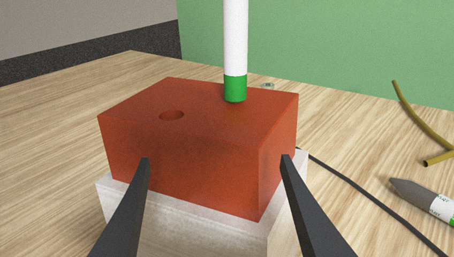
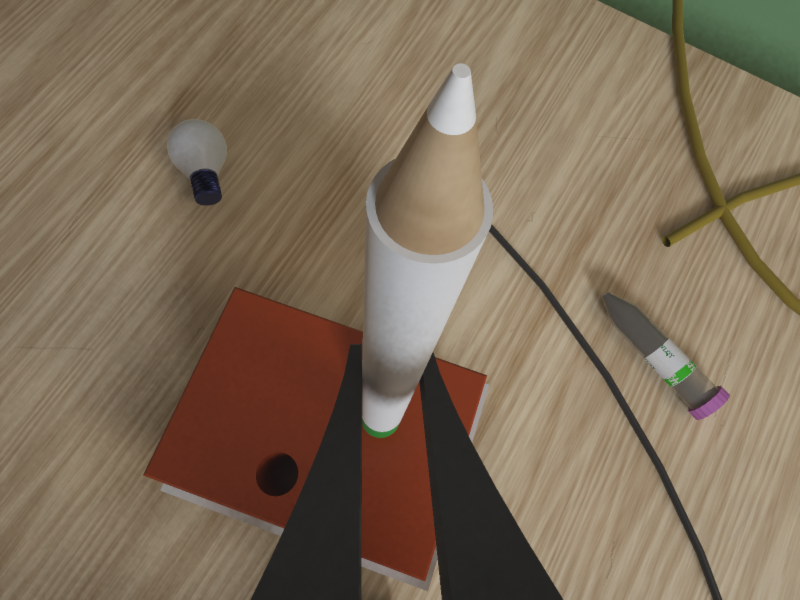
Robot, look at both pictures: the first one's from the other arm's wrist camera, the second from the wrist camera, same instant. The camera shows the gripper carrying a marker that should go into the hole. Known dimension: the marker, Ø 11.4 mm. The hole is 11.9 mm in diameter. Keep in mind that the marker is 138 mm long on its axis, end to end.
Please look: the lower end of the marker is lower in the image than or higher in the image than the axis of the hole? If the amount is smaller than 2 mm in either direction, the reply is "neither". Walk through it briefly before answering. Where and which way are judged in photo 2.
Leading end at [380, 418], hole at [277, 474]
Gap along the axis ≈ 1.6 mm
Pushed straight in, it lands at [380, 418]
Its miss has a component of 55.6 px toward the top of the picture
Scale that way ≈ 3.58 px/mm
Offset = 55.6 / 3.58 = 15.5 mm
Answer: higher

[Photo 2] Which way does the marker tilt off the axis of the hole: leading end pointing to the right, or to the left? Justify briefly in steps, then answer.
Leading end at [380, 418]
50 mm back along its center line: [389, 381]
If it were straight, that would be at [382, 388]
The difference has a component of 6.8 px to the right
At about 4.82 px/mm, that's 6.8 / 4.82 = 1.4 mm
Its tail end leans asin(1.4 / 50) = 2° that way, so its leading end points to the left
Answer: left

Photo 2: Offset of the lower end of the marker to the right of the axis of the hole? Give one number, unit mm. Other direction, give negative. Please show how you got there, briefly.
Leading end at [380, 418], hole at [277, 474]
Gap along the axis ≈ 1.6 mm
Pushed straight in, it lands at [380, 418]
Its miss has a component of 100.7 px to the right
Scale that way ≈ 3.49 px/mm
Offset = 100.7 / 3.49 = 28.9 mm
Answer: 28.9

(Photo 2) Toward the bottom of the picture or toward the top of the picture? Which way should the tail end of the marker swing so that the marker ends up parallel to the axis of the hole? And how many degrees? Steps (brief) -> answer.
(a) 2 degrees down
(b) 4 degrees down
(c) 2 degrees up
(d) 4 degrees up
Leading end at [380, 418]
50 mm back along its center line: [389, 381]
If it were straight, that would be at [382, 388]
The difference has a component of 7.6 px toward the top of the picture
At about 4.79 px/mm, that's 7.6 / 4.79 = 1.6 mm
Its tail end leans asin(1.6 / 50) = 2° that way, so its leading end points toward the bottom of the picture
Answer: a
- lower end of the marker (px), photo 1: [235, 99]
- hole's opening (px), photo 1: [171, 115]
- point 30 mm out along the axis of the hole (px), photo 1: [163, 52]
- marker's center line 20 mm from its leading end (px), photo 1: [235, 59]
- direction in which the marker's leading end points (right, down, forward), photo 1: [0.01, 0.90, 0.44]
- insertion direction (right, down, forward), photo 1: [0.04, 0.88, 0.47]
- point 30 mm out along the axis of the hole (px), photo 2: [255, 470]
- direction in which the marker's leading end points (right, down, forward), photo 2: [-0.08, 0.36, 0.93]
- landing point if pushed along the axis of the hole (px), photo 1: [235, 102]

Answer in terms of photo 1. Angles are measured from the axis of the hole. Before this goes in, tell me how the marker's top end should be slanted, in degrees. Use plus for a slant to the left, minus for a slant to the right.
+2°
